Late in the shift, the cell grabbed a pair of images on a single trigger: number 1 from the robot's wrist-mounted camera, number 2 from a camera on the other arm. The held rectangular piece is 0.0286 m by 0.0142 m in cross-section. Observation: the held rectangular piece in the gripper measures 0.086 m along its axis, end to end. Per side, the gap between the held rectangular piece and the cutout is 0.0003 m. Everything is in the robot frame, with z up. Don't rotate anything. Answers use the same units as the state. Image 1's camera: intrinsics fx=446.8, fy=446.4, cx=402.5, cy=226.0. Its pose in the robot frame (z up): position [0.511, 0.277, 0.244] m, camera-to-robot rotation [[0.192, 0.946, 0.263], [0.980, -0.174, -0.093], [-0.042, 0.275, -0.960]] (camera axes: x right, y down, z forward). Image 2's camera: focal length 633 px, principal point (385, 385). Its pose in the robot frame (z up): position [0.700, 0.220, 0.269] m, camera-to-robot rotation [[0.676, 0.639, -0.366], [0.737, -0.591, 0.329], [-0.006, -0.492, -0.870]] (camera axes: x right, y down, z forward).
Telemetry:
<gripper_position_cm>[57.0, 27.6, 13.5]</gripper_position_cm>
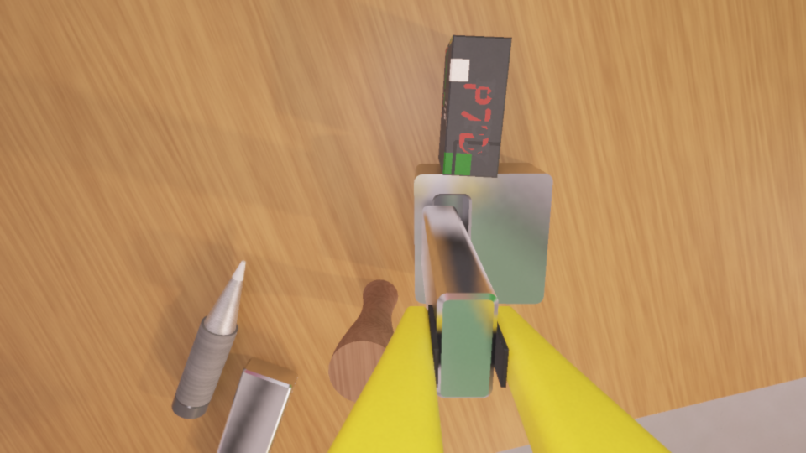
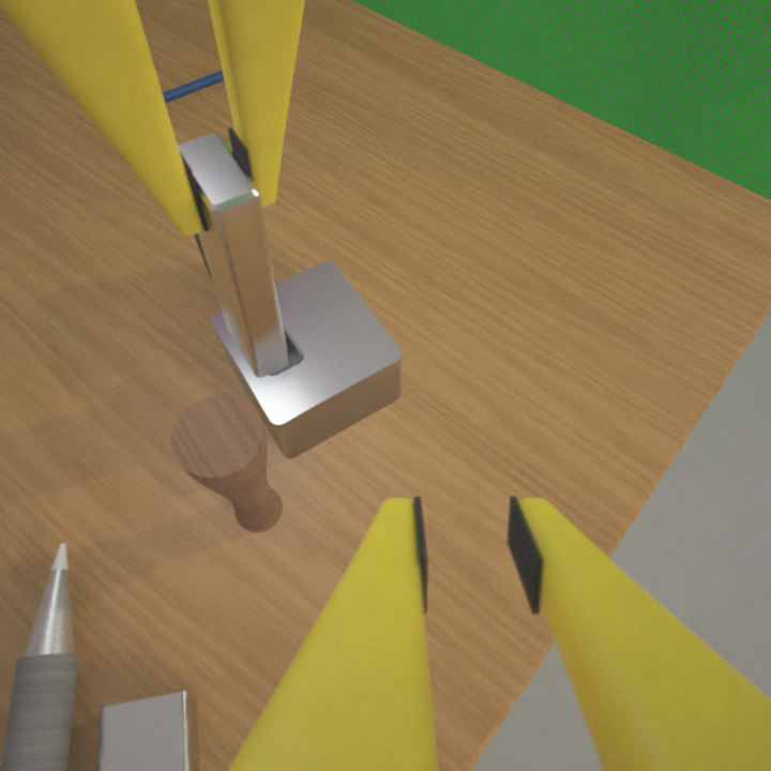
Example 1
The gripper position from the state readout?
[57.0, 27.6, 13.5]
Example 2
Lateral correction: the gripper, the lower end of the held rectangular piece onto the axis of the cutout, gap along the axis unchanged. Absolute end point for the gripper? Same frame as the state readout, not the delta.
[56.8, 28.2, 13.5]
